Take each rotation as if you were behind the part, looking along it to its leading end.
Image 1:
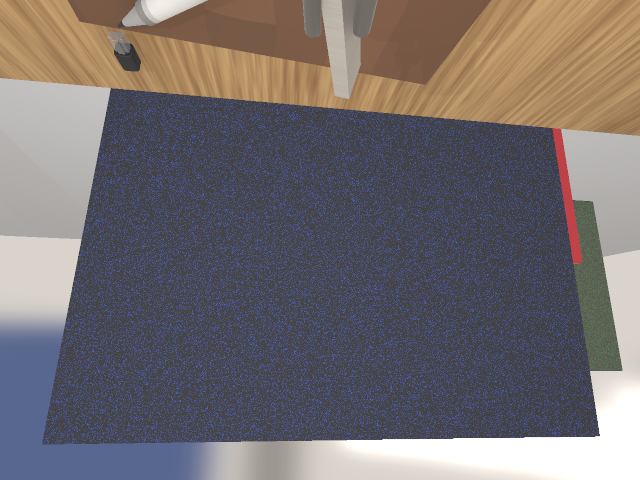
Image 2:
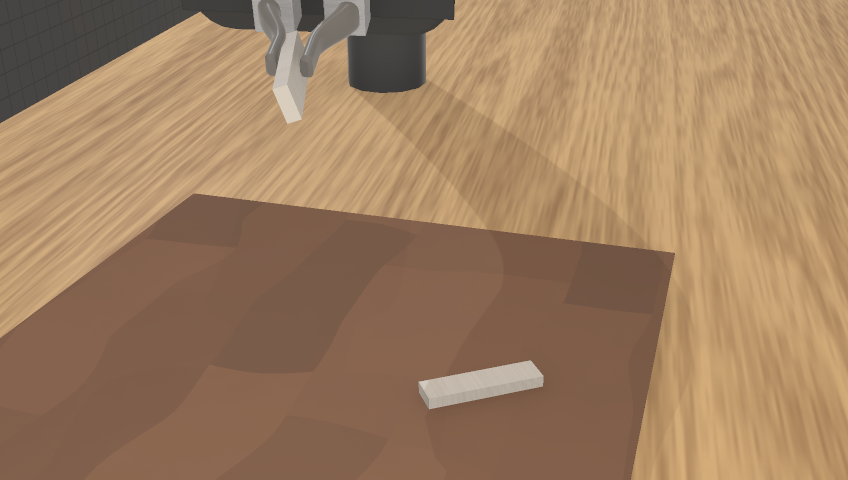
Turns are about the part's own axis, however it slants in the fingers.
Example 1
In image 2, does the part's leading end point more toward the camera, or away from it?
Toward

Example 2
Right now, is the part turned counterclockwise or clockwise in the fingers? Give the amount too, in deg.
18° clockwise
